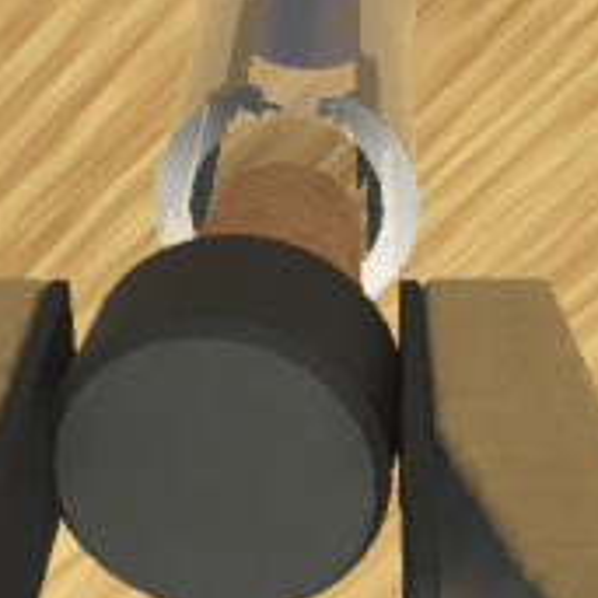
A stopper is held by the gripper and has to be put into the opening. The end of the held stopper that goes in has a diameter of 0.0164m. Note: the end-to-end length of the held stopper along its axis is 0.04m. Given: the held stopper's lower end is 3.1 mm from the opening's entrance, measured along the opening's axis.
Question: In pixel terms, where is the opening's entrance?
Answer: (286, 208)
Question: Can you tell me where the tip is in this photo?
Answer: (287, 231)
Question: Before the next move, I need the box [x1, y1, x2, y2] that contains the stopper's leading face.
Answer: [213, 162, 360, 298]
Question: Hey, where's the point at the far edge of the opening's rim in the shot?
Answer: (278, 294)
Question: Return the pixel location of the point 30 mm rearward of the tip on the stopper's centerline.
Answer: (235, 407)
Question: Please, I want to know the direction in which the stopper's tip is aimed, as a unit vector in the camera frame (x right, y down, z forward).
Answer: [0.08, -0.49, 0.87]
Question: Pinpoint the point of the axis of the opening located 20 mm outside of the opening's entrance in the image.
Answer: (276, 316)
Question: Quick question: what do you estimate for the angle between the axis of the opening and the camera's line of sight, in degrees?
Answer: 24°
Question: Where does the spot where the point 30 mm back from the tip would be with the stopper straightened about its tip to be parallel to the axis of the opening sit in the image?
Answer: (270, 414)
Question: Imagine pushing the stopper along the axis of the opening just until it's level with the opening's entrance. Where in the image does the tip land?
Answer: (288, 216)
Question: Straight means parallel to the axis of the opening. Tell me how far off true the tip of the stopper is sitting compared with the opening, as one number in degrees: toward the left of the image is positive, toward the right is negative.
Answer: -5°
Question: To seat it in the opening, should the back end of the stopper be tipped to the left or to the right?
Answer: right
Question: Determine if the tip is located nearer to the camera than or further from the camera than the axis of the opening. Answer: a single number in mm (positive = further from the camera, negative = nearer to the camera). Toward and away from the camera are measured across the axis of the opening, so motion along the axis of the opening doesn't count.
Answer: 0.8
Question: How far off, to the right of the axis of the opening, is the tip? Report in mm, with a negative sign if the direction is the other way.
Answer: 0.2
